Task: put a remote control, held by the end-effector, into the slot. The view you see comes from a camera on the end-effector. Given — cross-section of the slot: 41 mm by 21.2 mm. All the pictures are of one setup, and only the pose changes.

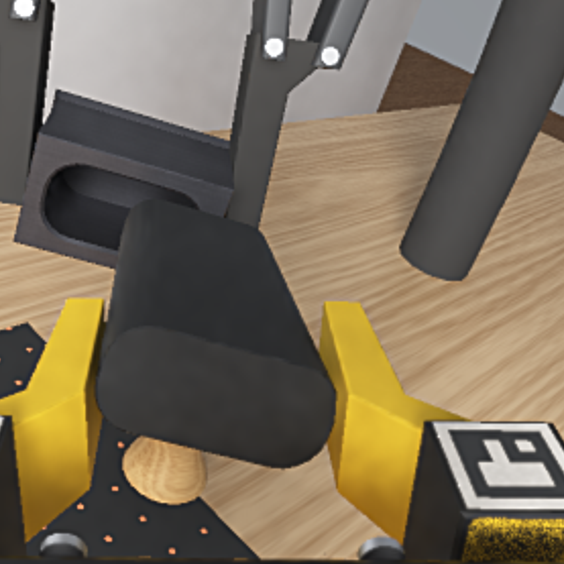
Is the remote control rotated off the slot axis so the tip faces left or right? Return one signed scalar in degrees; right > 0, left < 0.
-2
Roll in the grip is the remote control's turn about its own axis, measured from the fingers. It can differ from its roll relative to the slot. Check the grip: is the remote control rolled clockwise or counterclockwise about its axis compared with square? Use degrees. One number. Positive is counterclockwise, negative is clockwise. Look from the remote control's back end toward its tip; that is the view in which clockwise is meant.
-16
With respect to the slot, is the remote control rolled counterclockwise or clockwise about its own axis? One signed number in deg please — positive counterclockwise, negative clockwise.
0
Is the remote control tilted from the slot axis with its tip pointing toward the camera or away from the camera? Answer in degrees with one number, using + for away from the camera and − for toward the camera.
10
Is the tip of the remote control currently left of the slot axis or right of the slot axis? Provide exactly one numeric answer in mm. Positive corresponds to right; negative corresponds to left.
20.0
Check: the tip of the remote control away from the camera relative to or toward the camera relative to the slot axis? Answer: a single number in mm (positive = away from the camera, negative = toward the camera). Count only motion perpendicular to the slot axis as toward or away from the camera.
3.8
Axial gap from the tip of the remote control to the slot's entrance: 4.1 mm

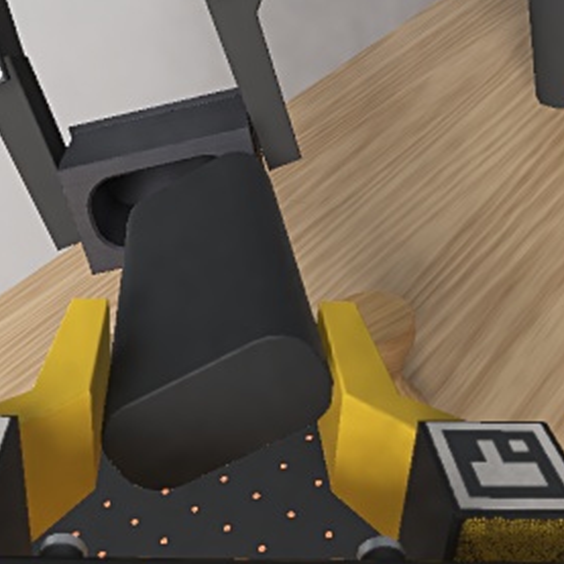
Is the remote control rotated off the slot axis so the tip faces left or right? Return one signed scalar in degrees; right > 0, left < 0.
-2
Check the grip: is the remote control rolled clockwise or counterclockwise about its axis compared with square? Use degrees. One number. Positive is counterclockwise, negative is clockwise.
31
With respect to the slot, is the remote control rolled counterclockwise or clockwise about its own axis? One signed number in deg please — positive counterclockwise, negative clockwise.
16
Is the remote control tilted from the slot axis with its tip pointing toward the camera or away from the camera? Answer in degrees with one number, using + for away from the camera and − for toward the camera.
1
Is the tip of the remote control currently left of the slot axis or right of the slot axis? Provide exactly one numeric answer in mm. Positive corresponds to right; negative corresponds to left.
8.6
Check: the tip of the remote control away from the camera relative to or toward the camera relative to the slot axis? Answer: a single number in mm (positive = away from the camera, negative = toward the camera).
-3.4
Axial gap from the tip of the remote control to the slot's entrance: 7.7 mm

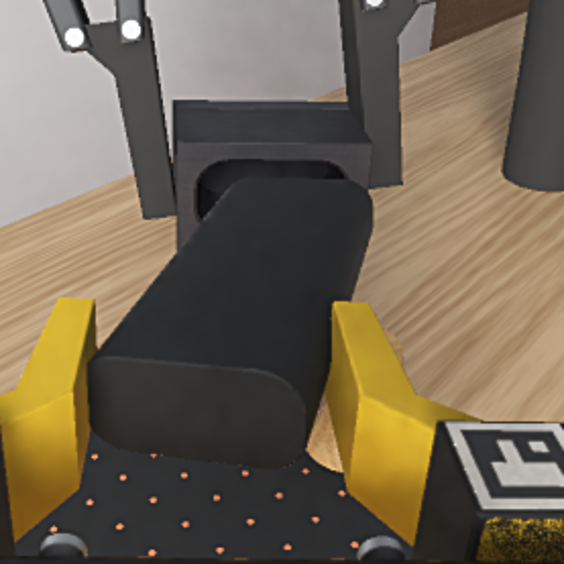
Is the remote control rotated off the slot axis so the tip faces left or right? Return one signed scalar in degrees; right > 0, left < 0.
18
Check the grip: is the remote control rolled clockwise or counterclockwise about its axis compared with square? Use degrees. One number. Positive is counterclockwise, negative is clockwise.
7
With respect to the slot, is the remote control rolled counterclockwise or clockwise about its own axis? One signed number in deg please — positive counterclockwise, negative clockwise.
7
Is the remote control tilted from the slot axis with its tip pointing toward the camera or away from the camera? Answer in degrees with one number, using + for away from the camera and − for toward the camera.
7
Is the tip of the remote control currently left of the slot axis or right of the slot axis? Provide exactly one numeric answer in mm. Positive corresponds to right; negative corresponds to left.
5.1
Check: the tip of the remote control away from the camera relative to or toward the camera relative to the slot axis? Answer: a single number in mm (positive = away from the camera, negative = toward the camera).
-0.3
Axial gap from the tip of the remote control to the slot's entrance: 13.0 mm

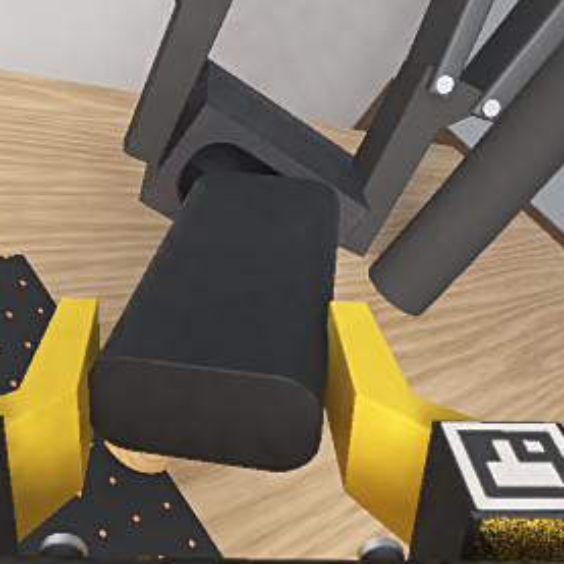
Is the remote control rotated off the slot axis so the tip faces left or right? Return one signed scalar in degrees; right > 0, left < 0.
9
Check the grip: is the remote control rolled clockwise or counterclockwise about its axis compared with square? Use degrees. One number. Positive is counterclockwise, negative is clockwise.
0
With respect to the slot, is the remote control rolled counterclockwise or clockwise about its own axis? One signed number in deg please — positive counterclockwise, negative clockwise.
33
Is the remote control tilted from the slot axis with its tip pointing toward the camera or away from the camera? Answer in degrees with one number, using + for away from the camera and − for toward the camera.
4
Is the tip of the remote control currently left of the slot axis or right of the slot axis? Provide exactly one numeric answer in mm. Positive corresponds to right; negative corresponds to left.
2.4
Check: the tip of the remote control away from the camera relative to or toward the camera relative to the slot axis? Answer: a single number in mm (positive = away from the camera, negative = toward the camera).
-0.9
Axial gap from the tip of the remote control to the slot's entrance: 4.1 mm

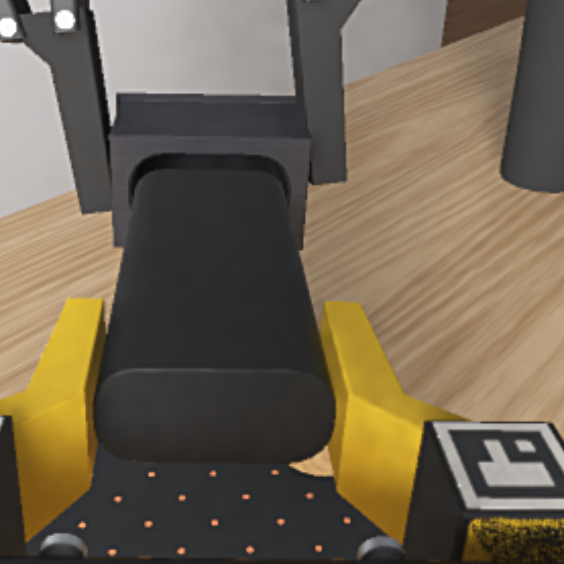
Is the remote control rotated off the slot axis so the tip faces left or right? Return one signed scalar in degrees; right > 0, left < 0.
0
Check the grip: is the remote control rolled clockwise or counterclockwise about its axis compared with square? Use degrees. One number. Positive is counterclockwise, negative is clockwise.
0
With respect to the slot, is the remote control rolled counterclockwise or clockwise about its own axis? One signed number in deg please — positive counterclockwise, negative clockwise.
0
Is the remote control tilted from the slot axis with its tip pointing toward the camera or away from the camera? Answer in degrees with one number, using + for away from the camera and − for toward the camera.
0
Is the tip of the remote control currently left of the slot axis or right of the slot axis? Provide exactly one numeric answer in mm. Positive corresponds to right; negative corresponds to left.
0.0
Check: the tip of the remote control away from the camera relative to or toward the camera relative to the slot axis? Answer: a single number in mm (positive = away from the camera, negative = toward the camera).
0.0
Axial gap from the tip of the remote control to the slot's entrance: 5.8 mm

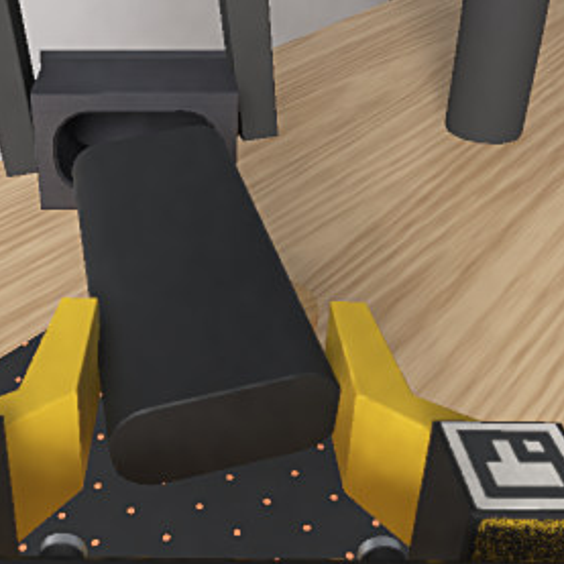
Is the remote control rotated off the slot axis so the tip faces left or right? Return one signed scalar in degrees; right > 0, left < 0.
-8
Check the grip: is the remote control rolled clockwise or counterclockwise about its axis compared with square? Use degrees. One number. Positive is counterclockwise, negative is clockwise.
7
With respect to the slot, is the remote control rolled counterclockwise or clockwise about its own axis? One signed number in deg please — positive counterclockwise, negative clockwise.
8
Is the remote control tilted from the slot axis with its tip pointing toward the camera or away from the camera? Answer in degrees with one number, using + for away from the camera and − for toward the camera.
-6
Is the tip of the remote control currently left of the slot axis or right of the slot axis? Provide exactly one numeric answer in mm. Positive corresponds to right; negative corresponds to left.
3.5
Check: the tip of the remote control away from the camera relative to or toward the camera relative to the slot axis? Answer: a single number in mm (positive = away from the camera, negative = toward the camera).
0.2
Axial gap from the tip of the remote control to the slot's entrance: 8.3 mm
